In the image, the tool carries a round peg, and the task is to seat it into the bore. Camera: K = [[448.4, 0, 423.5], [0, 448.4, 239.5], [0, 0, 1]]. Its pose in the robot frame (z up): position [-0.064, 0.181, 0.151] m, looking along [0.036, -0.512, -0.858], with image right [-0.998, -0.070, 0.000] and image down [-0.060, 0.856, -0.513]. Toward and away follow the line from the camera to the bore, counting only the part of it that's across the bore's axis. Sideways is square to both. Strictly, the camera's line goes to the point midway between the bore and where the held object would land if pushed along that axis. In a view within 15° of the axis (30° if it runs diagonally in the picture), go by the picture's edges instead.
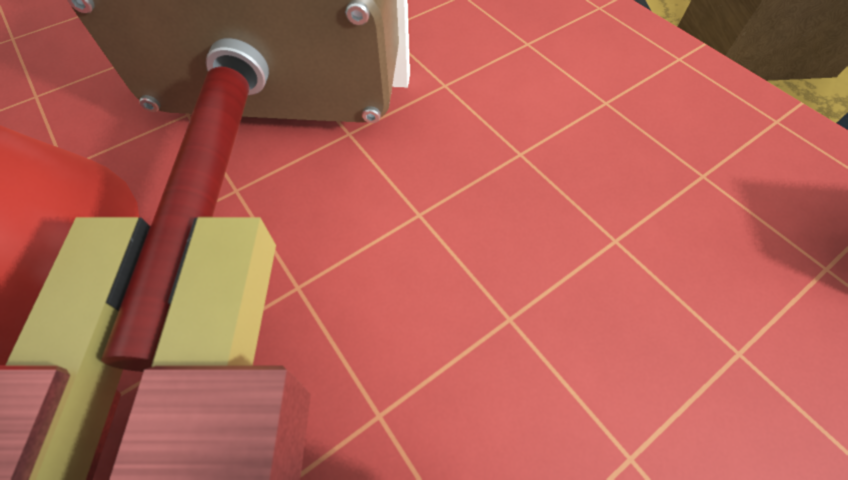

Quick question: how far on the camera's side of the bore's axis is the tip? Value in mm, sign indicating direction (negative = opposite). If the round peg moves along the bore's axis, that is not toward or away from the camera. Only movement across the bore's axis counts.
-1
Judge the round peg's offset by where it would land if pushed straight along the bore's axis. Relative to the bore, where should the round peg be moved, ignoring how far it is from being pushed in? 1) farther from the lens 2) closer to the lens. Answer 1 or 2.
2
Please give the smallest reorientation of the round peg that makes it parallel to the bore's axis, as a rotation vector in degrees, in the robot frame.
[0, 0, -4]
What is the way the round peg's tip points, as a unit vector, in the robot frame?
[0.07, -1.00, 0.00]
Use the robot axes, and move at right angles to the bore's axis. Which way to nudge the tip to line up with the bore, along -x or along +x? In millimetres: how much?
1 mm -x
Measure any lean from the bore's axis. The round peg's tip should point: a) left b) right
b
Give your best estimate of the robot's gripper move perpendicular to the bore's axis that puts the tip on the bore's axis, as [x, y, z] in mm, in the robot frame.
[-1.2, 0.0, 0.6]
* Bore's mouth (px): [235, 73]
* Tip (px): [228, 83]
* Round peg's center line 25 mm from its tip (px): [204, 156]
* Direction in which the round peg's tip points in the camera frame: [0.00, -0.86, 0.51]
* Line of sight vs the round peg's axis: 45°
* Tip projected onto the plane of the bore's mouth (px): [231, 75]
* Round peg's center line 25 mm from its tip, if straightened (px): [196, 156]
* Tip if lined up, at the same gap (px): [231, 82]
